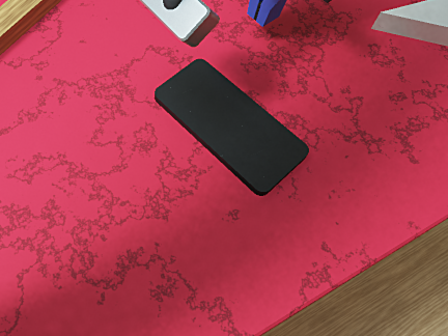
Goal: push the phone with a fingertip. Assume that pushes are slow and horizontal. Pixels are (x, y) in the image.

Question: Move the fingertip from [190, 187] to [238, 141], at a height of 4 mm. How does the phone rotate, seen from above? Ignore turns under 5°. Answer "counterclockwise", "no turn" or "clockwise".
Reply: counterclockwise
